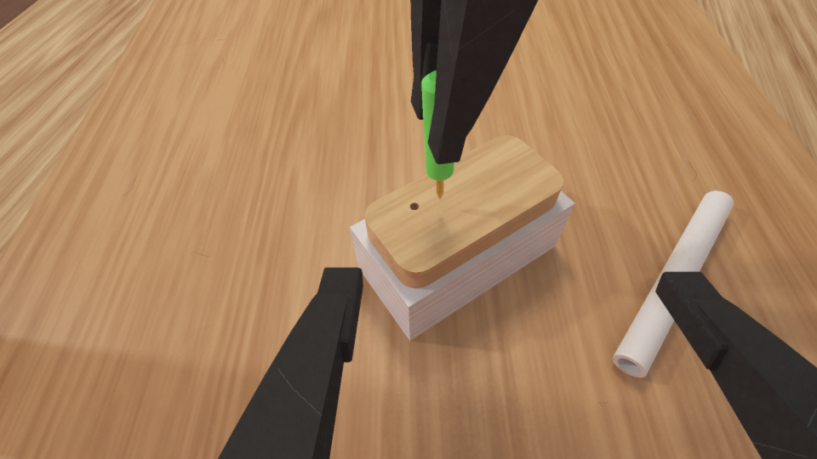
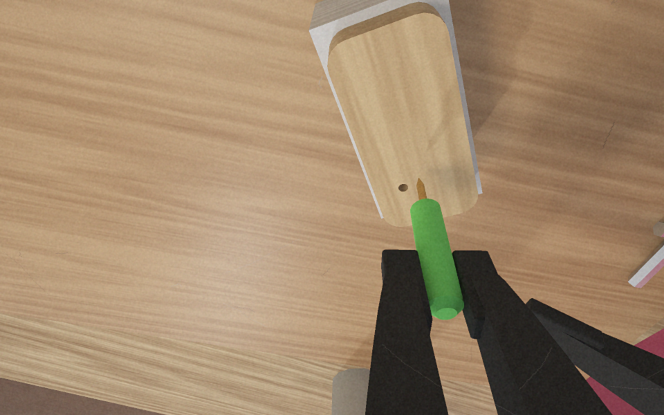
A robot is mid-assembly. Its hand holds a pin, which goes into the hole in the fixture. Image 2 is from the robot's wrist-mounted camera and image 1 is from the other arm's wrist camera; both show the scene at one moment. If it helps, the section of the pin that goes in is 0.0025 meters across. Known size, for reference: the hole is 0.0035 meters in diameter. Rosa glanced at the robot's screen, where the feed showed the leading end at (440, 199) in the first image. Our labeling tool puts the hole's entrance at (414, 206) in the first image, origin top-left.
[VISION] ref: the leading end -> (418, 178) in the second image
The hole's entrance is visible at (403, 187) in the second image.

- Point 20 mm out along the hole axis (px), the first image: (414, 169)
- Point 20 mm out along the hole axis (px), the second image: (409, 225)
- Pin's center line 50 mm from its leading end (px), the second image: (445, 307)
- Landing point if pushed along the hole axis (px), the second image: (416, 168)
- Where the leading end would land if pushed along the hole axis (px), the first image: (439, 209)
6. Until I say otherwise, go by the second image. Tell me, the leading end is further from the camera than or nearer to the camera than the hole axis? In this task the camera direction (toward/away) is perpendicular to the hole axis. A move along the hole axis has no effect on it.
Nearer
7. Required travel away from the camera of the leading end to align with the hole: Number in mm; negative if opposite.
7
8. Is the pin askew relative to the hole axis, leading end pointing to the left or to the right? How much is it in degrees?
Right, 1°
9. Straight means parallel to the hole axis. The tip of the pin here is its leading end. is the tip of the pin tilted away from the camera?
no
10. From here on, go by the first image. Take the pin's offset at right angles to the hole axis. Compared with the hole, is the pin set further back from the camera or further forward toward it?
Further forward
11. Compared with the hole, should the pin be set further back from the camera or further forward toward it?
Further back
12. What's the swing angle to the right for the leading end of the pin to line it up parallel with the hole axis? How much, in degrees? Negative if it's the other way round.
-3
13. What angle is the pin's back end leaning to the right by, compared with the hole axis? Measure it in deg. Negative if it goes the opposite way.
-3
